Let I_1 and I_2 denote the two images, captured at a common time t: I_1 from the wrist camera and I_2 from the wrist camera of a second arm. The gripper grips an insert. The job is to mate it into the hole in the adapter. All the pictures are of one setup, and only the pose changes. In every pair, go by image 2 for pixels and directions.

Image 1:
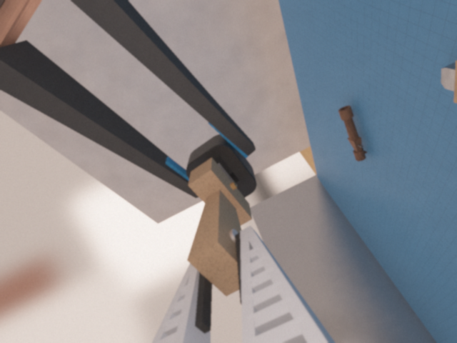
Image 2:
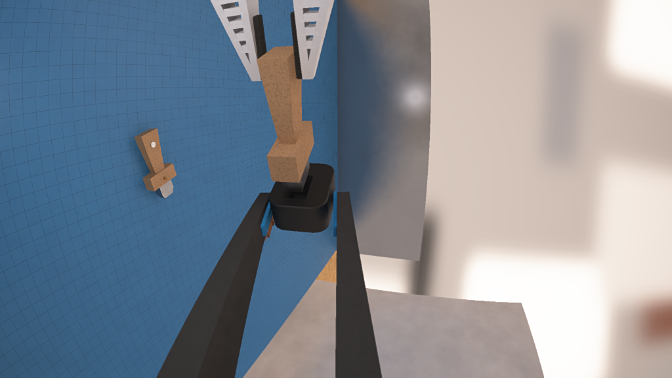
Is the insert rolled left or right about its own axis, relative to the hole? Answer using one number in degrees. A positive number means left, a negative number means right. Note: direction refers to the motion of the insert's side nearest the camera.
0.0
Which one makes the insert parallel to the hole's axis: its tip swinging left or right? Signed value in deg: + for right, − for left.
0.0
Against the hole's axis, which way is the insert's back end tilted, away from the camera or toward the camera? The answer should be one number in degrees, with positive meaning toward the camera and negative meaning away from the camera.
0.0
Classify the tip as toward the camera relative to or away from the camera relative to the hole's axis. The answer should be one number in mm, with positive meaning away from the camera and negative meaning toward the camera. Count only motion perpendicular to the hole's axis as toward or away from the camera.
0.0
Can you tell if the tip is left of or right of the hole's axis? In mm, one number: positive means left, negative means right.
0.0
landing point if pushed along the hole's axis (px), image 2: [298, 186]
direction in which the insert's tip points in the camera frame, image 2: [0.04, 0.77, 0.64]

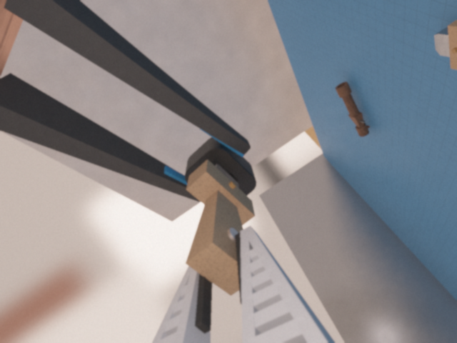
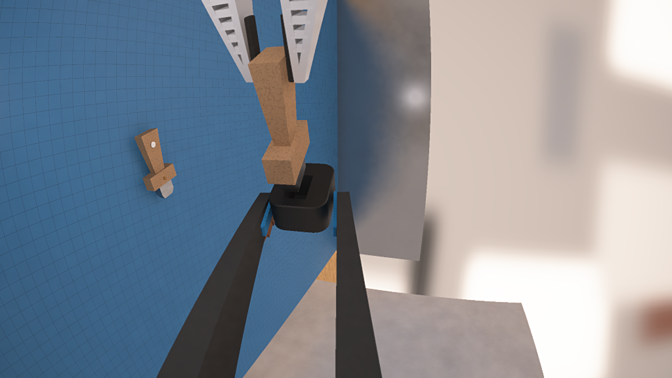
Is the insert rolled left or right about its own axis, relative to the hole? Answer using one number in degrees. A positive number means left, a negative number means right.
-0.3
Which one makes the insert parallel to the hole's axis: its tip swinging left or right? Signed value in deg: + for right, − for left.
-1.2
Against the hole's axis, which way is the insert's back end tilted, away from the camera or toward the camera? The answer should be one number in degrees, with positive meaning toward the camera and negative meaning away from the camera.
3.1
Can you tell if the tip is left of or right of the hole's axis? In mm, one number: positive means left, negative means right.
1.7
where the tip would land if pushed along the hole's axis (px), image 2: [294, 186]
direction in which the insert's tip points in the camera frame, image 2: [0.05, 0.73, 0.68]
